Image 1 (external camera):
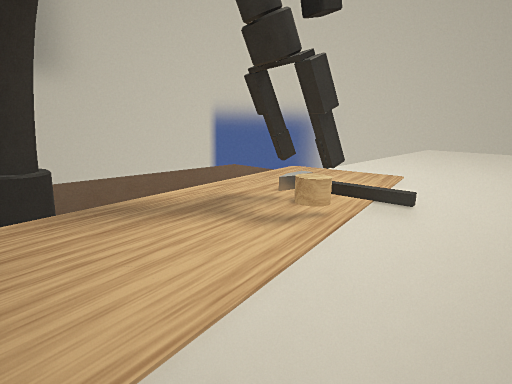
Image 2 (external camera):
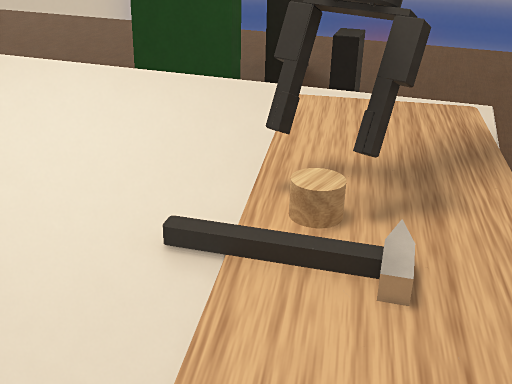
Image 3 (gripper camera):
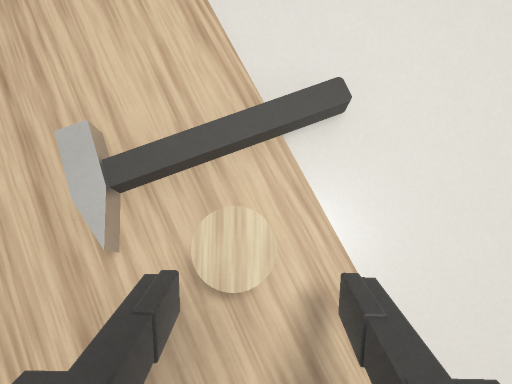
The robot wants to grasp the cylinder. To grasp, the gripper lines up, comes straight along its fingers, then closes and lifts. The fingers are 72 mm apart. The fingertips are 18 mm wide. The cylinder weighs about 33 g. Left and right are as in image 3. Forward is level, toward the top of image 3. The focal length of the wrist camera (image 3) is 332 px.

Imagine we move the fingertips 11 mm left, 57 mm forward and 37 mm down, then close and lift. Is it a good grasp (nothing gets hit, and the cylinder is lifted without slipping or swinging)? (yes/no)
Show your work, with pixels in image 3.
Open fingertips: (181, 190) and (300, 191)
Their height above the table: 19 mm
Way in: clear.
The fingers overlap it by 20 mm from their tips.
They meet a corner or a slope.
That's too steep for friction to hold.
Answer: no
